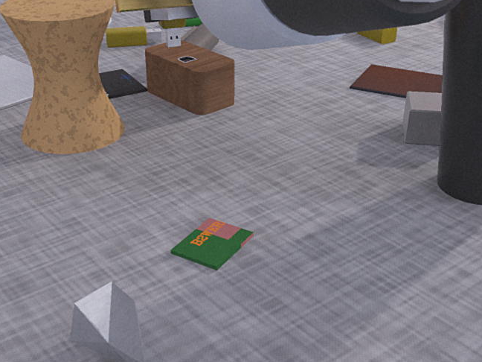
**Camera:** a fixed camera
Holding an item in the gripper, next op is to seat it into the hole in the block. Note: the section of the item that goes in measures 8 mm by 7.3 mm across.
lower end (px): [172, 45]
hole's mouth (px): [186, 59]
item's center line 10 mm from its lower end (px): [172, 28]
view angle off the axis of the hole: 71 deg
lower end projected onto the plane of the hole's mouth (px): [173, 61]
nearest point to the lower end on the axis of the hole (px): [185, 42]

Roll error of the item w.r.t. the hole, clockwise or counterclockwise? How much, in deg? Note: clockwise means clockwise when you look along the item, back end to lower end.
Hard to tell from this view: probably between 31 deg clockwise and 5 deg counterclockwise. A closer look or another angle would help.

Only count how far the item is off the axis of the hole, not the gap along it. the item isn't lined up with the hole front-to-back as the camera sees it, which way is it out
forward, toward the camera

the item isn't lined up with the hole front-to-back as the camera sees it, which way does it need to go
back, away from the camera

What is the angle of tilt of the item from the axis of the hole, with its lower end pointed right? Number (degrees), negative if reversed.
0

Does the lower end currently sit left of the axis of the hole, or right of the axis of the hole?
left

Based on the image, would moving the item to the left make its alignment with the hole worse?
Yes
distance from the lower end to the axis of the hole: 9.3 mm
